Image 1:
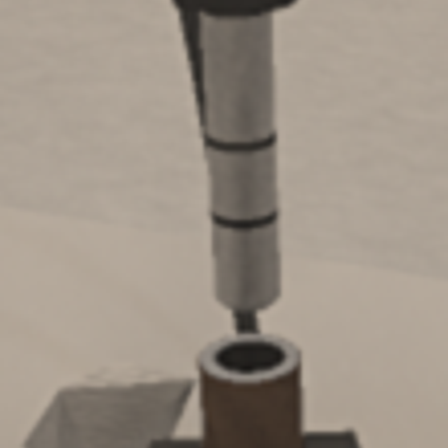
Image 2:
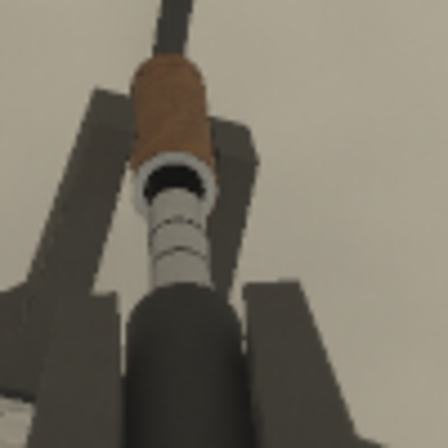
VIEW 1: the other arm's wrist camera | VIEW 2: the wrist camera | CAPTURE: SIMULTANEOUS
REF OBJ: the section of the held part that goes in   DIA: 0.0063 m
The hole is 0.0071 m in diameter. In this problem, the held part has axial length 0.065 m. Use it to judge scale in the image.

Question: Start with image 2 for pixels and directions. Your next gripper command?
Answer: It's lined up and straight, so guide it straight in.
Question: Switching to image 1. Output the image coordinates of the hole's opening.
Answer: [249, 357]
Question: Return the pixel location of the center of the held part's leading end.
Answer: [248, 302]
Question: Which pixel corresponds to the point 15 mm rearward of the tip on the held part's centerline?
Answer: [242, 156]
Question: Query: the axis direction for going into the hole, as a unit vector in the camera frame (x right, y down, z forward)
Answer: [0.02, 0.93, 0.36]
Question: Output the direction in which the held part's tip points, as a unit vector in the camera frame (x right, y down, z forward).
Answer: [0.03, 0.93, 0.36]
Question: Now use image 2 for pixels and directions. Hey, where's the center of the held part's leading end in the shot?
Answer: [176, 211]
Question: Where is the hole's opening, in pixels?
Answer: [174, 191]
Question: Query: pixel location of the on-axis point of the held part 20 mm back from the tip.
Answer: [180, 290]
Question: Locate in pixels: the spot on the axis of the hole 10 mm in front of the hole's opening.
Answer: [176, 226]
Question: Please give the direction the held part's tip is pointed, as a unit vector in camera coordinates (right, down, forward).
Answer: [-0.03, -0.29, 0.96]
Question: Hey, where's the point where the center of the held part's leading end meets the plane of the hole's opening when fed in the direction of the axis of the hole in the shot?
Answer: [174, 191]
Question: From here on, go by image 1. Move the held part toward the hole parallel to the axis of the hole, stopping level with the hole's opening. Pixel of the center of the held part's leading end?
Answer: [250, 357]
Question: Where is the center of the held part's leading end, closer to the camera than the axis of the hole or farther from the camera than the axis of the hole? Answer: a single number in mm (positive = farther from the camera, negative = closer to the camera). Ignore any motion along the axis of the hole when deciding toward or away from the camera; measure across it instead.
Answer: 0
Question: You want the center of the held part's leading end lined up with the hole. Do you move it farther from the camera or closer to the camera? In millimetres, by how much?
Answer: 0 mm
